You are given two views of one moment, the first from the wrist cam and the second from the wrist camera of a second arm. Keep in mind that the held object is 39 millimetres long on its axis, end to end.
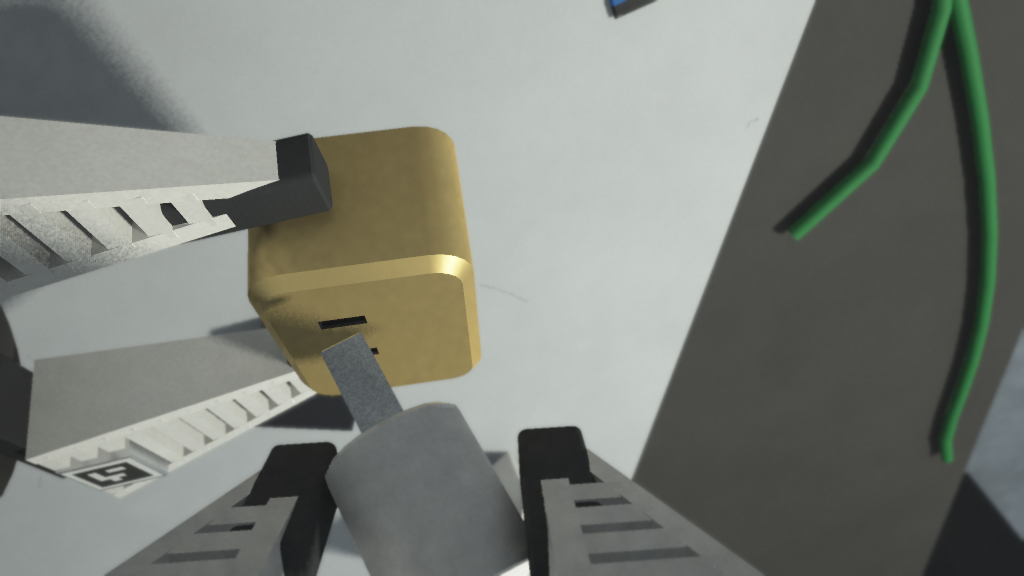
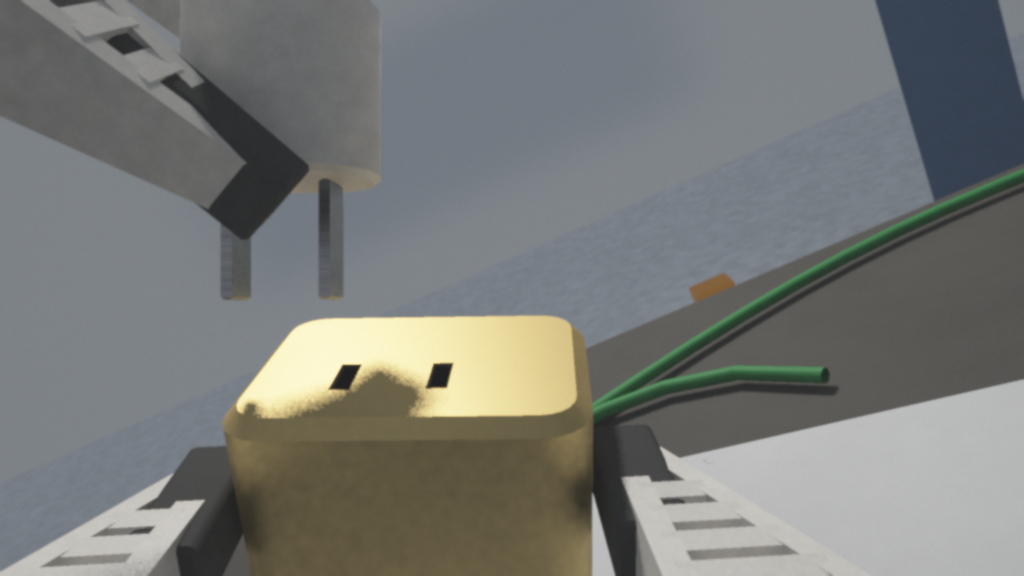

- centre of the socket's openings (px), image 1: [350, 338]
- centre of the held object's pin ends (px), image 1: [349, 359]
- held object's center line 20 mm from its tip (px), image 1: [409, 474]
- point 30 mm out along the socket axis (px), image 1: [360, 513]
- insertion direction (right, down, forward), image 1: [-0.16, -0.87, 0.47]
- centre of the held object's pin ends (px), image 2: [283, 299]
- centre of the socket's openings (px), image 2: [392, 375]
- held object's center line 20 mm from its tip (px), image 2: [283, 148]
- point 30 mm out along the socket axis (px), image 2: [370, 150]
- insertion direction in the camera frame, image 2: [0.03, 0.94, 0.35]
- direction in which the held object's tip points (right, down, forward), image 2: [0.00, 1.00, -0.02]
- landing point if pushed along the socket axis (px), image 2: [294, 370]
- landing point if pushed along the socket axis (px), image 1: [345, 299]

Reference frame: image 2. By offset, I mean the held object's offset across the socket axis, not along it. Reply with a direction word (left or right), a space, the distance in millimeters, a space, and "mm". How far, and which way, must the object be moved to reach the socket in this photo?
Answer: right 12.8 mm

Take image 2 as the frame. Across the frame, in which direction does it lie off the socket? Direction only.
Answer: left

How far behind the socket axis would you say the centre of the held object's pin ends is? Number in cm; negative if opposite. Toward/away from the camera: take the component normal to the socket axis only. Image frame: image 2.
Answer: 0.59

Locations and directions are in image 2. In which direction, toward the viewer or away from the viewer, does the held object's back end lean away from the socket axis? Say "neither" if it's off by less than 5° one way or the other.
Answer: away

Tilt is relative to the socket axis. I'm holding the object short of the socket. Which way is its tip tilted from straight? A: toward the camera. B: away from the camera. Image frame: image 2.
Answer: A

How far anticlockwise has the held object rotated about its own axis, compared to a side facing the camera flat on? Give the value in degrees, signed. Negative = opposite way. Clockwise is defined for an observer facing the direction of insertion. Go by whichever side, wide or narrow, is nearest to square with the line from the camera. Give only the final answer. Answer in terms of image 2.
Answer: -19

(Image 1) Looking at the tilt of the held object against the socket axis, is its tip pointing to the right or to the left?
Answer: left

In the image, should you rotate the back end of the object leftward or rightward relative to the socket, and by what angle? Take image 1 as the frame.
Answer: Leftward, 21°

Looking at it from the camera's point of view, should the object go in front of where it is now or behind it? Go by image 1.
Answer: behind
